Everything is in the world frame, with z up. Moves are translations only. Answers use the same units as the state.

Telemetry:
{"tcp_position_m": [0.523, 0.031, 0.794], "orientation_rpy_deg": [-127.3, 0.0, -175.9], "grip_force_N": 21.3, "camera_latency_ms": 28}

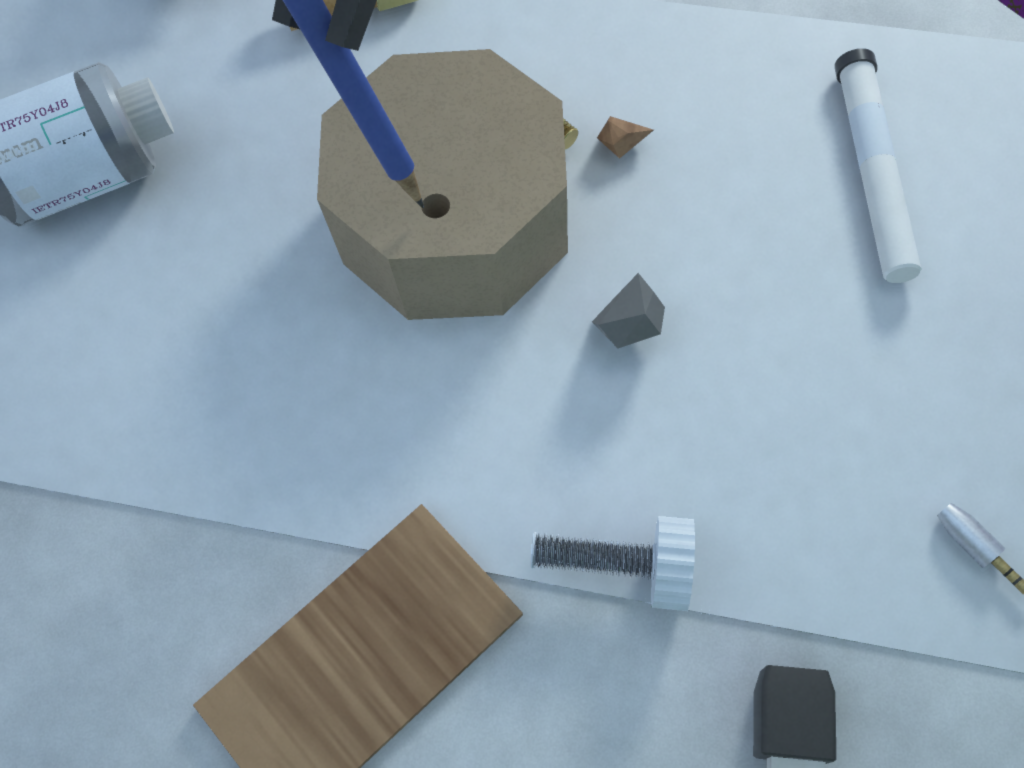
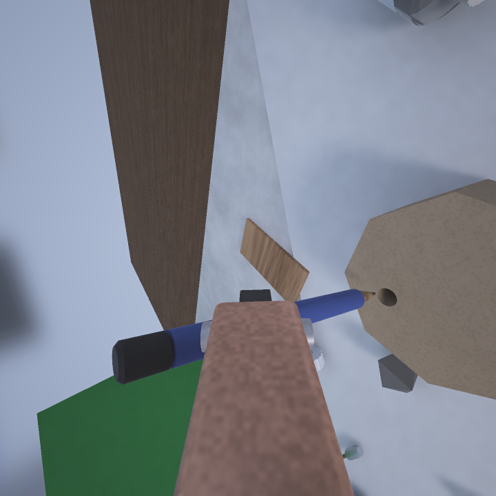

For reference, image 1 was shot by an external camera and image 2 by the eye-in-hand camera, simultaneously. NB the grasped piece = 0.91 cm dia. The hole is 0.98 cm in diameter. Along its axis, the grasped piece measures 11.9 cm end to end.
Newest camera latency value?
28 ms

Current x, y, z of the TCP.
[0.523, 0.031, 0.794]

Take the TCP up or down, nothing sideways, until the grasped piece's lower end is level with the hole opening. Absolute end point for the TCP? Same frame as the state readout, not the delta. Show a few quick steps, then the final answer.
Now at [0.523, 0.031, 0.794]
Move by [0.000, 0.000, -0.004]
x: 0.523 + 0.000 = 0.523
y: 0.031 + 0.000 = 0.031
z: 0.794 - 0.004 = 0.790
Answer: [0.523, 0.031, 0.790]
